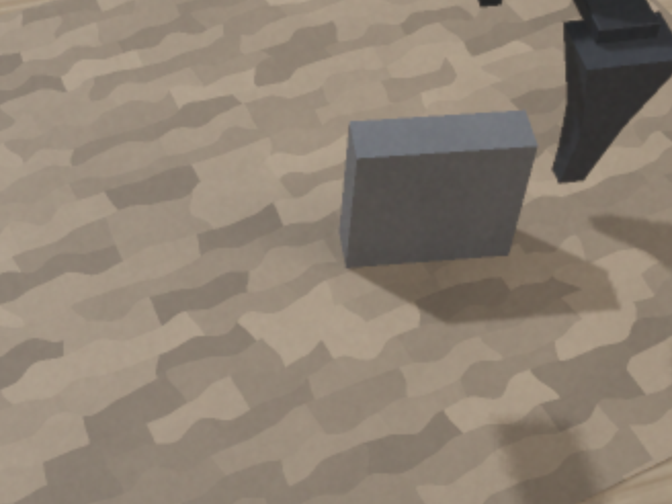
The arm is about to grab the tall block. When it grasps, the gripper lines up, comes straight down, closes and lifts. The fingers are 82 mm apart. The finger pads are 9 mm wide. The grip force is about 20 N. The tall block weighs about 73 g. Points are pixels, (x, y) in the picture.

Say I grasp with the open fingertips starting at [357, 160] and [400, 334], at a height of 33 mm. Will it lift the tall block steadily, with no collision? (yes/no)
yes
